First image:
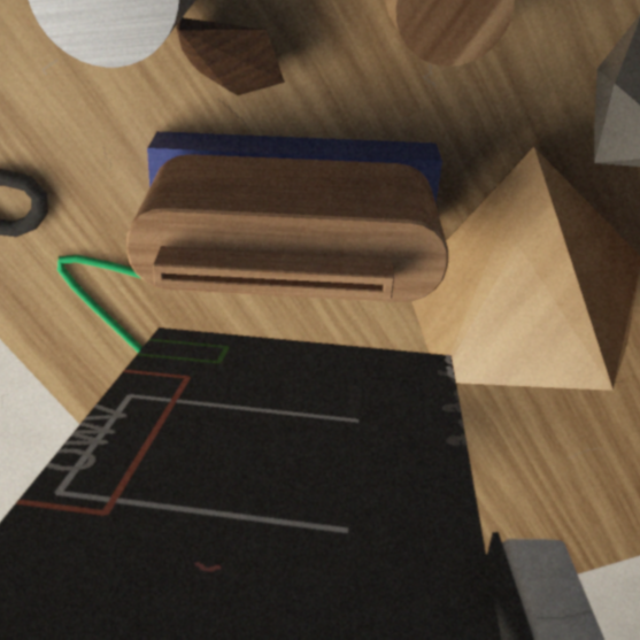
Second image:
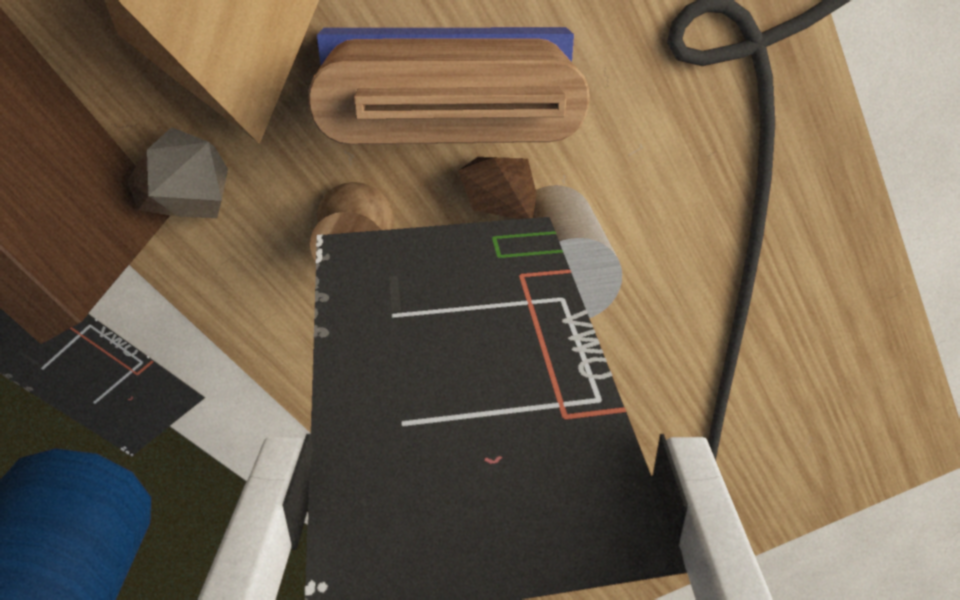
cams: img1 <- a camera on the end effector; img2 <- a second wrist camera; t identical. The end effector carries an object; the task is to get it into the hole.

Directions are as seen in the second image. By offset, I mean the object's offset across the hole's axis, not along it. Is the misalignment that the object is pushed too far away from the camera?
Yes
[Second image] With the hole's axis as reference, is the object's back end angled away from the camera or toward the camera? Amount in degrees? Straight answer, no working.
away, 13°
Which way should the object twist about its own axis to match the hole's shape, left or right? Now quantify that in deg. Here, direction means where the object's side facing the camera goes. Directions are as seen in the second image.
right, 1°
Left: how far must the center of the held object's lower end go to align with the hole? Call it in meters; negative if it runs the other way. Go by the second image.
-0.009
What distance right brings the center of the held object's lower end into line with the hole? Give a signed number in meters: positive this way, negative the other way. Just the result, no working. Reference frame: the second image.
0.009
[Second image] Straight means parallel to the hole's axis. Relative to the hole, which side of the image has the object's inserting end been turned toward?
Left
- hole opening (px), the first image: (272, 282)
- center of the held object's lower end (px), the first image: (301, 342)
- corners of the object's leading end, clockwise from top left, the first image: (166, 327), (443, 353), (443, 358), (166, 331)
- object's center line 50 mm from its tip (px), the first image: (252, 498)
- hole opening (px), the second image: (461, 107)
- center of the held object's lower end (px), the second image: (436, 226)
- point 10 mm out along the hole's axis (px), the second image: (463, 117)
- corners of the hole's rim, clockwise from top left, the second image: (365, 105), (555, 103), (555, 109), (365, 111)
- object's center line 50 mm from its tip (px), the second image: (467, 396)
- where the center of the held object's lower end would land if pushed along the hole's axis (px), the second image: (434, 160)
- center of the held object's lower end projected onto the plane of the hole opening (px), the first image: (307, 228)
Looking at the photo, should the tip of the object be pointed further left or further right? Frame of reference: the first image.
It should be pointed further left.
